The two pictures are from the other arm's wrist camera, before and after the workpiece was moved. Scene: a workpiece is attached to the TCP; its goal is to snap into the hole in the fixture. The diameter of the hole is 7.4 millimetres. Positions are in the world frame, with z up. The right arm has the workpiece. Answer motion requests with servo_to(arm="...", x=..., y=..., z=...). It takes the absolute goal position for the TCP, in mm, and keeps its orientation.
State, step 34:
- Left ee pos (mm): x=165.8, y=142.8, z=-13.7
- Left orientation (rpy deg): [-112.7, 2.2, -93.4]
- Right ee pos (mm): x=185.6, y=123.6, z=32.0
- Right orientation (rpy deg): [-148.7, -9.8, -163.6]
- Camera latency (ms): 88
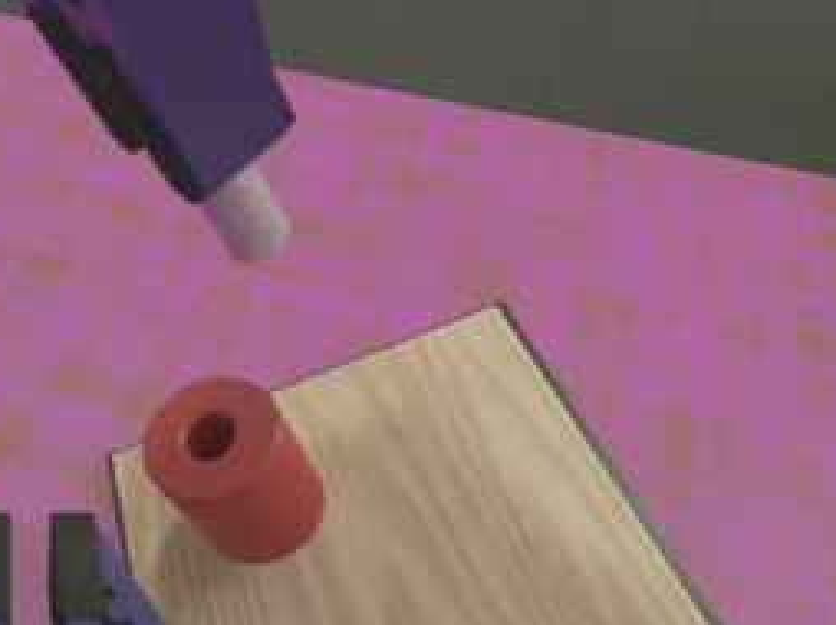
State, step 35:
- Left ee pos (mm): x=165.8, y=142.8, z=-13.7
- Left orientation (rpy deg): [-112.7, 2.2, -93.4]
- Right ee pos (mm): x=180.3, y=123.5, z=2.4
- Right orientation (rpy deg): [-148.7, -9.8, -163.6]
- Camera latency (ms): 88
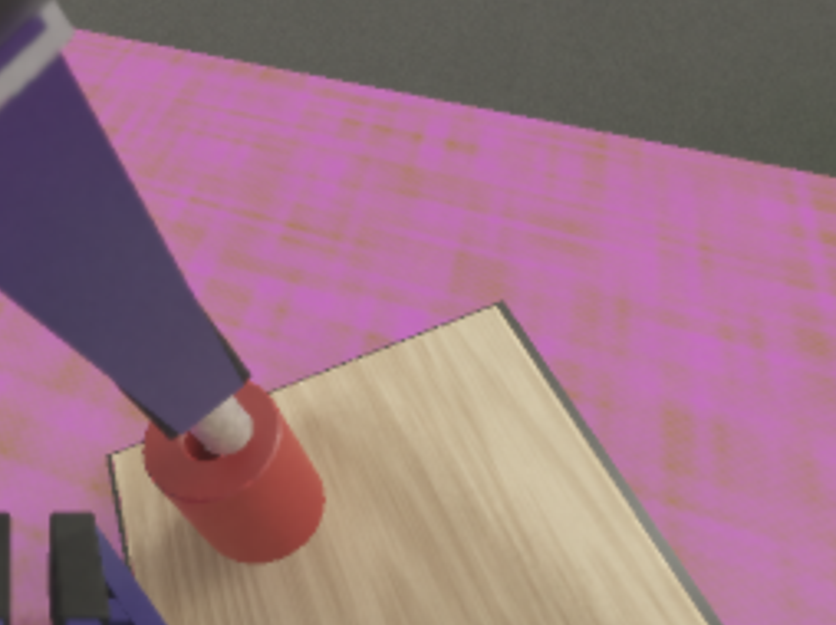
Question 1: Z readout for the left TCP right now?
-13.7
